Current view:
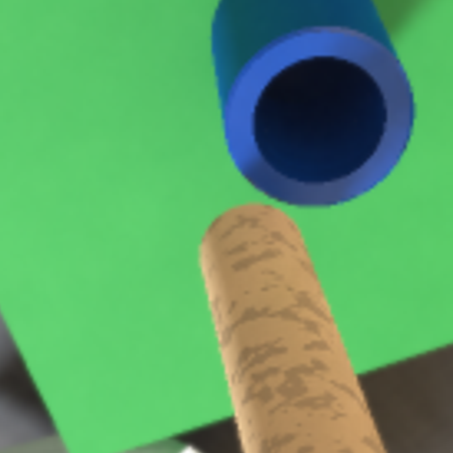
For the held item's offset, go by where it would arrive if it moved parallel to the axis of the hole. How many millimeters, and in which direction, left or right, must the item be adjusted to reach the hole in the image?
8.8 mm, right
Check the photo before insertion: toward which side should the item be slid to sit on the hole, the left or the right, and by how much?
The right, 8.8 mm
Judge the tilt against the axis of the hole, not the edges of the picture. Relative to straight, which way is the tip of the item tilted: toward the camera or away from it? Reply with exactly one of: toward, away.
away
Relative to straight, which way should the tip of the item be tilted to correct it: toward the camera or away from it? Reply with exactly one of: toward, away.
toward
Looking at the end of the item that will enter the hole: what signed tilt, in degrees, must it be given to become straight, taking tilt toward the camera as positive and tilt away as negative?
2°
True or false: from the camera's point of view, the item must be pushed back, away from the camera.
False
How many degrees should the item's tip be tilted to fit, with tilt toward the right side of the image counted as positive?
3°
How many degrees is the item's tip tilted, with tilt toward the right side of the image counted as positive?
-3°
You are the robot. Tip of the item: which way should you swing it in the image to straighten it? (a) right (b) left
a
